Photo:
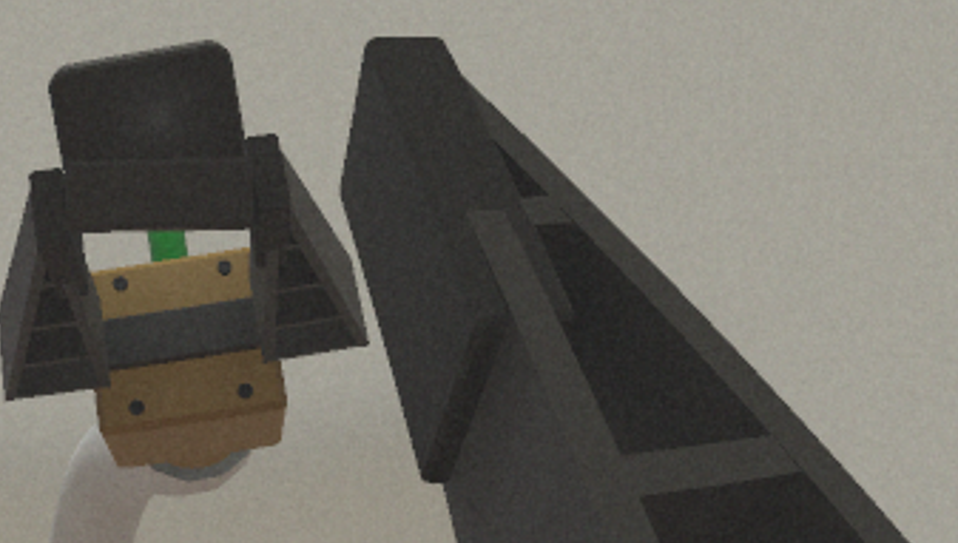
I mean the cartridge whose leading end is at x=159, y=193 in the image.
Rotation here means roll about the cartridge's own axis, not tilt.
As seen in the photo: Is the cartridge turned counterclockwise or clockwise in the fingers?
Clockwise

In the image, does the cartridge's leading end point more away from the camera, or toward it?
Toward

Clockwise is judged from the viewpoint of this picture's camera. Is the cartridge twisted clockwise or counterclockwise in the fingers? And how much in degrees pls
8° clockwise

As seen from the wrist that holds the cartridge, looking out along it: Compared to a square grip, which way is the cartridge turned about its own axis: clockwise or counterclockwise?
Counterclockwise
